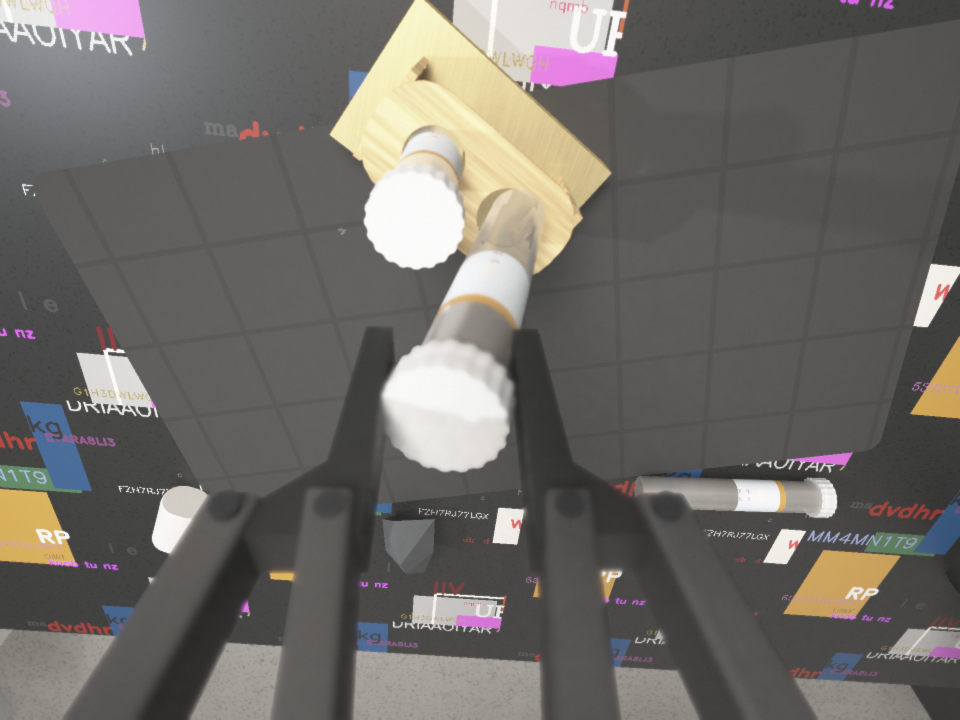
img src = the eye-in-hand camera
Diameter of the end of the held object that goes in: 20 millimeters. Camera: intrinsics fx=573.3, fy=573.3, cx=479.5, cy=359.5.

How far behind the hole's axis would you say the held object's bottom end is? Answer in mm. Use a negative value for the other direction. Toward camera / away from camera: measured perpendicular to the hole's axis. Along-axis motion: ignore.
-1.3
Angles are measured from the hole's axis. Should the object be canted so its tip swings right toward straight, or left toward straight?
Left
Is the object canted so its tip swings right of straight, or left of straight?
Right
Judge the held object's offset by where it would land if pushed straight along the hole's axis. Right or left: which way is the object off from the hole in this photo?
It's off to the right.
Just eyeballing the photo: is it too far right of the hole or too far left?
It's too far right.
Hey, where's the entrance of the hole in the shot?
(506, 218)
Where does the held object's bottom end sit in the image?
(518, 215)
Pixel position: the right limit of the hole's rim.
(537, 213)
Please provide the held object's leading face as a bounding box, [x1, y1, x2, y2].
[493, 191, 542, 239]
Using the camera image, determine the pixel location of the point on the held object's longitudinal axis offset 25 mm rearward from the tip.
(509, 240)
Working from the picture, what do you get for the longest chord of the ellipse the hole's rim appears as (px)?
61
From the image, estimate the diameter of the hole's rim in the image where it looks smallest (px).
59
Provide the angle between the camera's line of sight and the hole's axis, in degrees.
18.6
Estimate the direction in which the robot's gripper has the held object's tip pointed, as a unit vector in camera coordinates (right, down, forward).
[0.17, -0.53, 0.83]
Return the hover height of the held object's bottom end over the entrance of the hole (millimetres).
3.1
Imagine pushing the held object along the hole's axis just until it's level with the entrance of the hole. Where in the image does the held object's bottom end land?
(517, 213)
